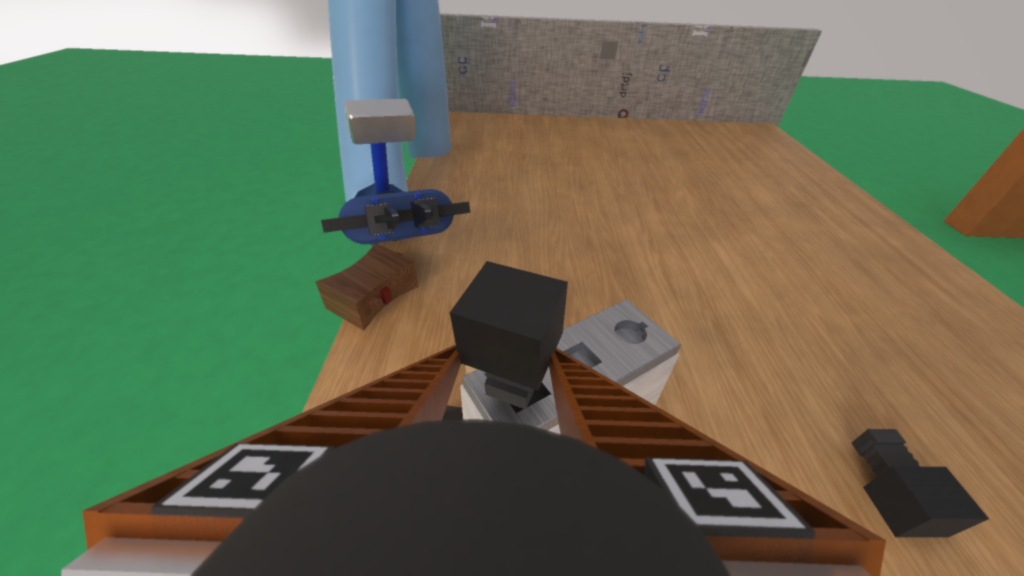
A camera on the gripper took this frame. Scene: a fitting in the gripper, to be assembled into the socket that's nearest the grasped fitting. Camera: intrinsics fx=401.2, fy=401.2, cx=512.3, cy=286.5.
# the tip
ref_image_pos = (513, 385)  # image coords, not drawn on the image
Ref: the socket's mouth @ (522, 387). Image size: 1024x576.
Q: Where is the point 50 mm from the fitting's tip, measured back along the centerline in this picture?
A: (511, 311)

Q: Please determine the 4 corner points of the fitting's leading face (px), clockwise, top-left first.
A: (503, 364), (539, 376), (525, 409), (487, 395)

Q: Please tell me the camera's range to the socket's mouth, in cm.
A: 19.6 cm

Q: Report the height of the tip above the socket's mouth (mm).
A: 5.1 mm

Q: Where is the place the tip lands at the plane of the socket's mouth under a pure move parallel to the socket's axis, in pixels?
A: (513, 392)

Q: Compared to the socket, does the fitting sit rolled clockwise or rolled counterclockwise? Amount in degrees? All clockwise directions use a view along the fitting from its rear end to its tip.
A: counterclockwise, 35°

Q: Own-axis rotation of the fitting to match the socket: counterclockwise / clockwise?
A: clockwise

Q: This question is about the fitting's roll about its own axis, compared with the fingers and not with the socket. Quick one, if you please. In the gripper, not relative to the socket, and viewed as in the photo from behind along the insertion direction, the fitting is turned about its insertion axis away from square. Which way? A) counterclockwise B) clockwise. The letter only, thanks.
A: B

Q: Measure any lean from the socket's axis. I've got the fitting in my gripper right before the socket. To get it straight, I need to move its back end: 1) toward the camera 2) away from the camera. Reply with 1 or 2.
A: 2

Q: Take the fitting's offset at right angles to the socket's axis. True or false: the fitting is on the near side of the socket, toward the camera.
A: True

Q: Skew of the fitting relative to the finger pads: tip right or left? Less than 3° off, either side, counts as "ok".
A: ok

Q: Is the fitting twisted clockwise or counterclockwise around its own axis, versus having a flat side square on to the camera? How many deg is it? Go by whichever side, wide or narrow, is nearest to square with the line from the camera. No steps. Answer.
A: clockwise, 24°

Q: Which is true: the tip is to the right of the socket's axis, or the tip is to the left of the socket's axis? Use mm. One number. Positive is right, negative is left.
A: -4.1

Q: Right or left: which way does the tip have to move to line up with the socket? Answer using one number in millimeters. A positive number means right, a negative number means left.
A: 4.1
